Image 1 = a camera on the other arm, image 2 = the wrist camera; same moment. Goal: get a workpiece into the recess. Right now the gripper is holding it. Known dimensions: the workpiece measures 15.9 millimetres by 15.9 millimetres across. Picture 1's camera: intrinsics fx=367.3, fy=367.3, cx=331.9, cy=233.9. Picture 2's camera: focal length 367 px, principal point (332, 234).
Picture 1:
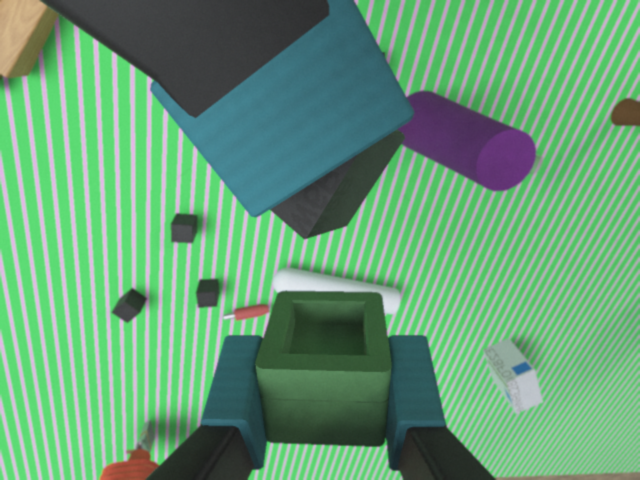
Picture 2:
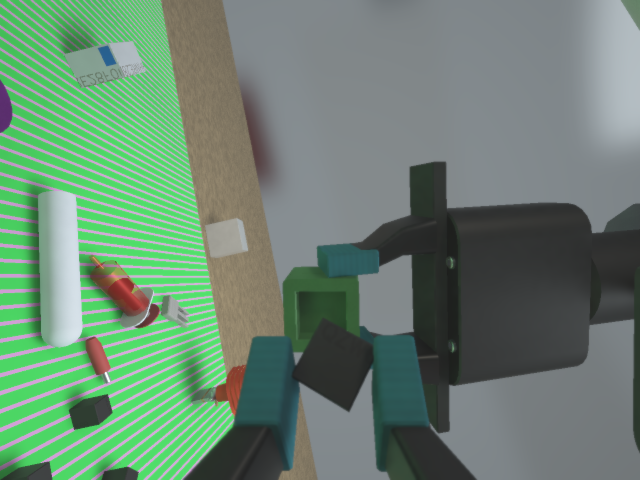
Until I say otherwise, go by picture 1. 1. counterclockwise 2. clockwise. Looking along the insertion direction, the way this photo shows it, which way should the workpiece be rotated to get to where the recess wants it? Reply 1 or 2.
1
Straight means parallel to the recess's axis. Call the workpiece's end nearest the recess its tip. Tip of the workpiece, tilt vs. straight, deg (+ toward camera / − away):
-4°
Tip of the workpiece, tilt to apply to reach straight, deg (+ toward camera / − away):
4°
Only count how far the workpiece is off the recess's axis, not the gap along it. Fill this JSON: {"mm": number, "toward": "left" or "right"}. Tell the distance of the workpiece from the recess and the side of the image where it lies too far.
{"mm": 5, "toward": "left"}
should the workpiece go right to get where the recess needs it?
yes
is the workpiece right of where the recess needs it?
no
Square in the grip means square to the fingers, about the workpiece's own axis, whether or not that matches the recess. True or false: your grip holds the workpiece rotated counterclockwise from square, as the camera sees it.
False
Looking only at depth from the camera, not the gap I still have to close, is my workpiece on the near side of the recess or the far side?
It's on the near side.
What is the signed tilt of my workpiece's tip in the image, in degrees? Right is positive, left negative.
-30°
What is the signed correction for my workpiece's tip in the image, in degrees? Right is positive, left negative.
30°
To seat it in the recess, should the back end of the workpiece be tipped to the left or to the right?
left
